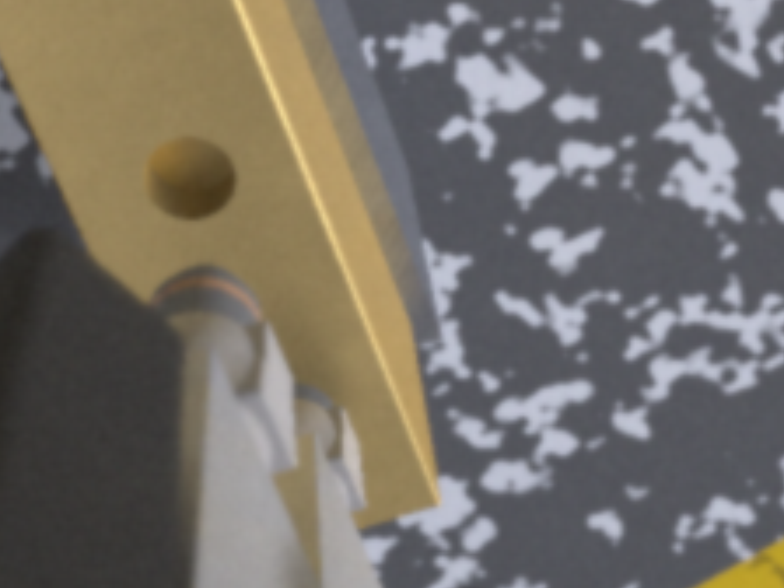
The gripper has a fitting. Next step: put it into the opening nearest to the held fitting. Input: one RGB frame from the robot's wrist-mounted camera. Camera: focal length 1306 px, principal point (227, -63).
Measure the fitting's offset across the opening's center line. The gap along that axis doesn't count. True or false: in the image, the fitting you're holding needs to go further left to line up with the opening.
True

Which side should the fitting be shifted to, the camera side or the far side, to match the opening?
The far side, 5 mm.

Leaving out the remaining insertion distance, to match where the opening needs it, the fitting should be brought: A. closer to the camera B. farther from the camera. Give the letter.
B
